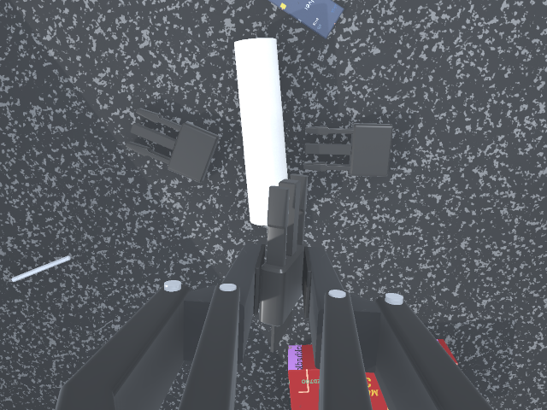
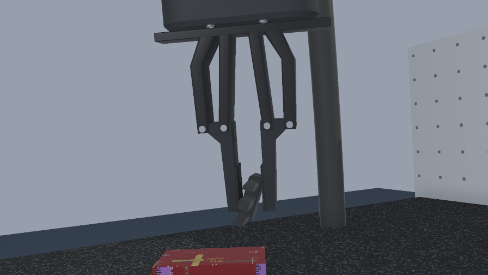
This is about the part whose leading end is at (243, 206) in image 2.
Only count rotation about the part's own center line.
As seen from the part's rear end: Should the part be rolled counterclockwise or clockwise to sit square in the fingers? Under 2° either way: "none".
clockwise
